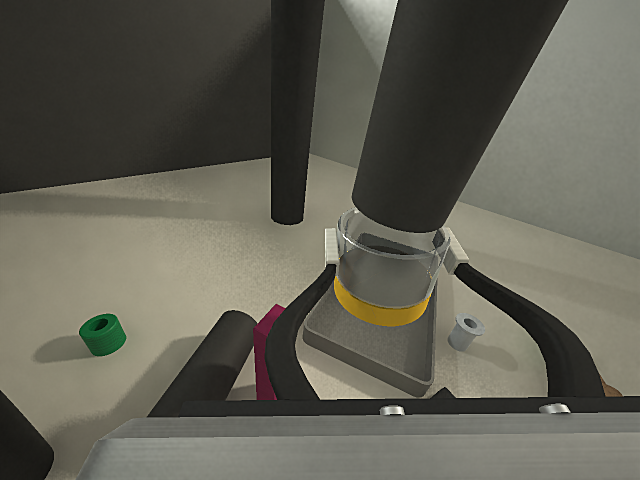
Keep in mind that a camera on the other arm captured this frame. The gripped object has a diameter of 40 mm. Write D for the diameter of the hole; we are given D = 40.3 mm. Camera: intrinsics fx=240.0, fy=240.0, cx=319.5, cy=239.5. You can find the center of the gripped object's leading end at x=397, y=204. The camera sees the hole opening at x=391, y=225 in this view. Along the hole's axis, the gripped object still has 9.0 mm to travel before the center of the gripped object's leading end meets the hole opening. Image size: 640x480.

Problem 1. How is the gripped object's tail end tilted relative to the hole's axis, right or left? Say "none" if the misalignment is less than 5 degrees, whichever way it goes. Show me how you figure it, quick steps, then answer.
Tip at x=397, y=204
50 mm back along its center line: x=452, y=60
If it were straight, that would be at x=427, y=58
The difference has a component of 25.1 px right
At about 3.51 px/mm, that's 25.1 / 3.51 = 7.2 mm
Its tail end leans asin(7.2 / 50) = 8° that way, so its tip points left
=> right
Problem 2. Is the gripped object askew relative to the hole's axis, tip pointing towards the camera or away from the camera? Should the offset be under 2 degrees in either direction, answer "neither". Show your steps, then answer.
If it were straight, the gripped object would be seen about 67° from end-on
It's seen about 64° from end-on
Its tail end leans 67 - 64 = 3° towards the camera, so its tip points away from the camera
=> away
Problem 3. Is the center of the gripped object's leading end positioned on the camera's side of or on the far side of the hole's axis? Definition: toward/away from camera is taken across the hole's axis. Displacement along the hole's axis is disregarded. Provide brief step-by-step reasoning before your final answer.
Tip at x=397, y=204, hole at x=391, y=225
Gap along the axis ≈ 9.0 mm
Pushed straight in, it lands at x=393, y=222
Its miss has a component of 3.2 px away from the camera
Scale that way ≈ 1.05 px/mm
Offset = 3.2 / 1.05 = 3.0 mm
=> far side
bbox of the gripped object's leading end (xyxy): [351, 183, 445, 232]
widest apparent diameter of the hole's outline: 96 px
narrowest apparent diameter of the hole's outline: 44 px
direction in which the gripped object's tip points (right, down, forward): [-0.13, 0.77, 0.62]
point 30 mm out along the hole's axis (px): x=406, y=155
